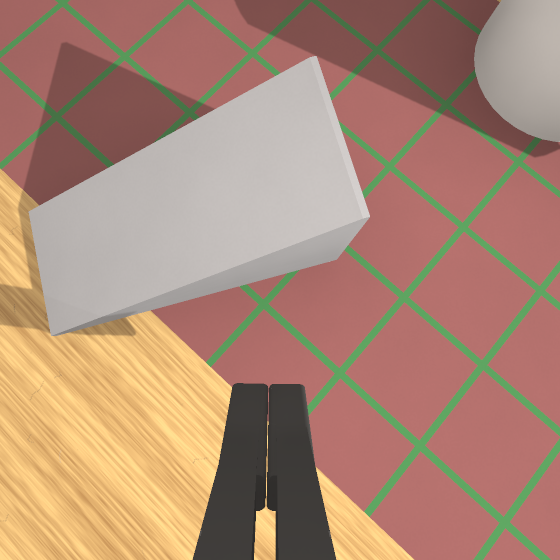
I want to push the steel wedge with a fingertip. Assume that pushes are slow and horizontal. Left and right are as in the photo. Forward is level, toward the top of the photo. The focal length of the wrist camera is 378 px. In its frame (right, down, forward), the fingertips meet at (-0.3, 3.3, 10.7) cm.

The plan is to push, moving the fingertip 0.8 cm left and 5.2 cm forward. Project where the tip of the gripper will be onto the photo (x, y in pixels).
(244, 223)

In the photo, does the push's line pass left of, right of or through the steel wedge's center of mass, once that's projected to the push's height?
Right of it

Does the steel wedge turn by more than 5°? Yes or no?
Yes

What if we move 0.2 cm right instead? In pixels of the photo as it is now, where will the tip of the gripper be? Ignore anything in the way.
(274, 398)

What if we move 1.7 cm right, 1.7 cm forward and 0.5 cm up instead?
(329, 338)

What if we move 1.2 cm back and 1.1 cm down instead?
(269, 433)
